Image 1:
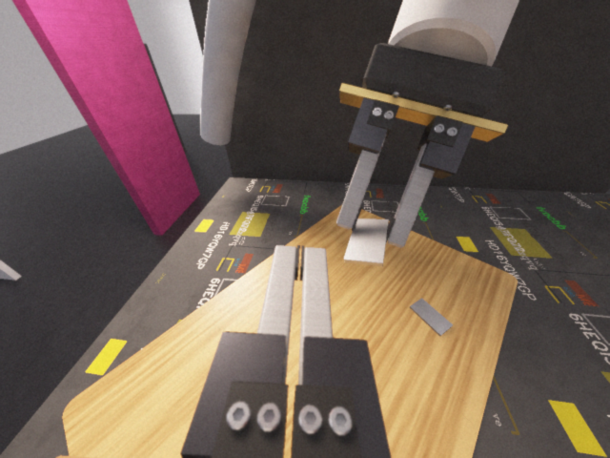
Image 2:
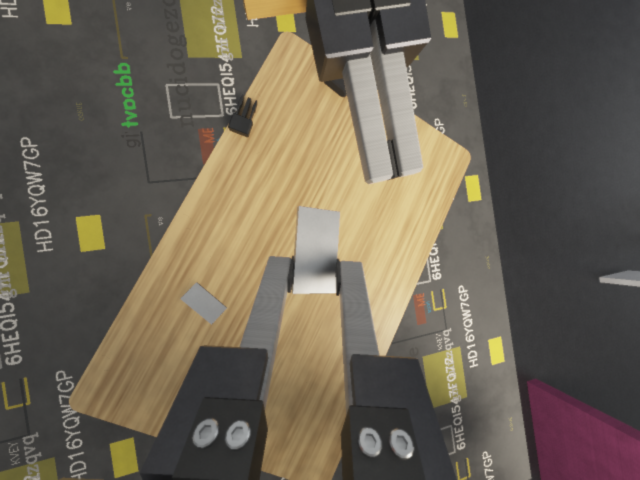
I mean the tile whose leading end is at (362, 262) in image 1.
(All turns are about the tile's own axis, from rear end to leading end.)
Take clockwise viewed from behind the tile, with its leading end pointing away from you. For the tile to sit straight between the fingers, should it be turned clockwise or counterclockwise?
counterclockwise
